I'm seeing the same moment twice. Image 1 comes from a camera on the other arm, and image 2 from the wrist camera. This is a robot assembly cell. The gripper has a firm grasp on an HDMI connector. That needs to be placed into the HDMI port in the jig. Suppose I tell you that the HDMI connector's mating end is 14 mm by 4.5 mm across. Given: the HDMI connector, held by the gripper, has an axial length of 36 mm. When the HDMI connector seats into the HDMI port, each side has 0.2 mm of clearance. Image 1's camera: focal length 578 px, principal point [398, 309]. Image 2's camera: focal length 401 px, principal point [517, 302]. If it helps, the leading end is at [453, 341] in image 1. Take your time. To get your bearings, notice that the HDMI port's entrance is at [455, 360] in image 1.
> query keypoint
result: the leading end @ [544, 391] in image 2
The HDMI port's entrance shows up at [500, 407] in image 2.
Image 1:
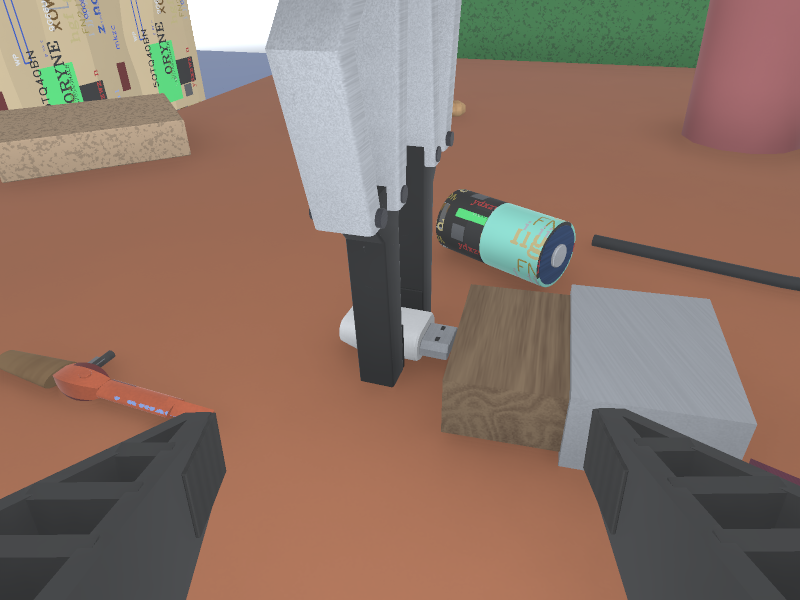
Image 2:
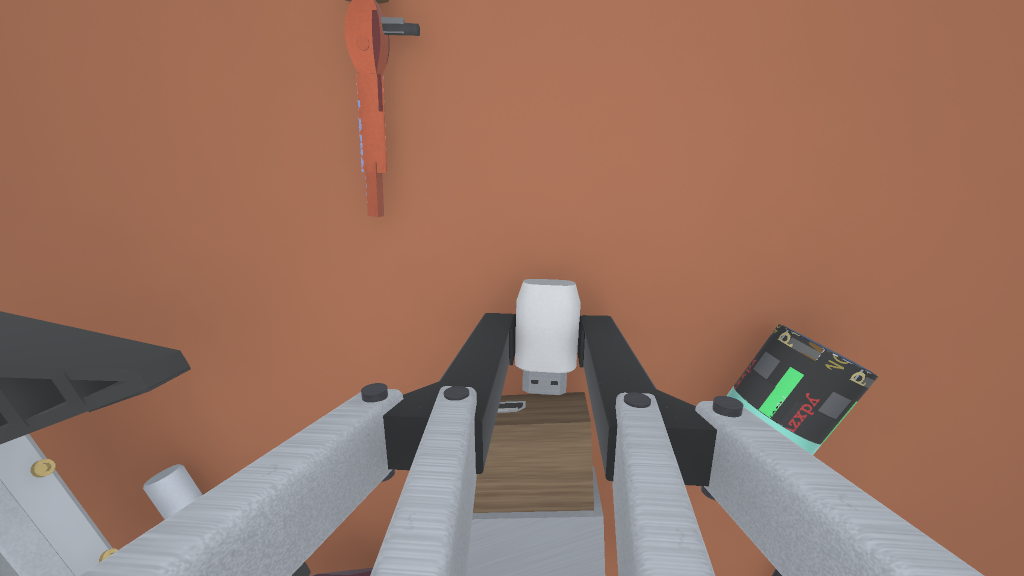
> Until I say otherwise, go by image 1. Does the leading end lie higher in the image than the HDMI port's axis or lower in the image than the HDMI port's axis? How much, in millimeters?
5.6 mm higher

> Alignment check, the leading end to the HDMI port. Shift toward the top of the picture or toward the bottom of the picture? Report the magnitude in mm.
5.6 mm down

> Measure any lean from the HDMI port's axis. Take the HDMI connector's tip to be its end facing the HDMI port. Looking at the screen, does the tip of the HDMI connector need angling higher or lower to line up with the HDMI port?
Higher

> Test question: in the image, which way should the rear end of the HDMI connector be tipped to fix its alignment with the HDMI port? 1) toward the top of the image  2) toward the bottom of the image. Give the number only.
2

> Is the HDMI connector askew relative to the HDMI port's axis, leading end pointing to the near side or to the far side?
near side

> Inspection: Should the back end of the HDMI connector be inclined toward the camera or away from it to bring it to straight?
The back end should be inclined 5° toward the camera.

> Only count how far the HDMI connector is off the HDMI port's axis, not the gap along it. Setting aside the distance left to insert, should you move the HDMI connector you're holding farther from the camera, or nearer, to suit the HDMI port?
Nearer

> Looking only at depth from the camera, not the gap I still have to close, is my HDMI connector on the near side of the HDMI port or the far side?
It's on the far side.

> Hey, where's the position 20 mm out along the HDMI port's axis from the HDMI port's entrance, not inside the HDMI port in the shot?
[389, 351]

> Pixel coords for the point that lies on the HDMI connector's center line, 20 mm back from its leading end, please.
[394, 330]

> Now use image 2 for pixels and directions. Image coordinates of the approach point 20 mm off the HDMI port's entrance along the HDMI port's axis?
[494, 348]

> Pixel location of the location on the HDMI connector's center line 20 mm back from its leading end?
[546, 332]

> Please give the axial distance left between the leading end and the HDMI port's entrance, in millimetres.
3.0

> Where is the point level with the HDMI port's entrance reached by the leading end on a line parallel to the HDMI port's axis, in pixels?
[544, 399]

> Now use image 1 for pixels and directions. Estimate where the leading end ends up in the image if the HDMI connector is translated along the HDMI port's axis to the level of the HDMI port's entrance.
[462, 342]

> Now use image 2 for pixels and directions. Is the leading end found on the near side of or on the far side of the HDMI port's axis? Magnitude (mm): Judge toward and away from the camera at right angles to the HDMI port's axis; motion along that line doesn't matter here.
2.2 mm to the far side

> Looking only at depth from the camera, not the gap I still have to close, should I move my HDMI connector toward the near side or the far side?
Toward the near side.
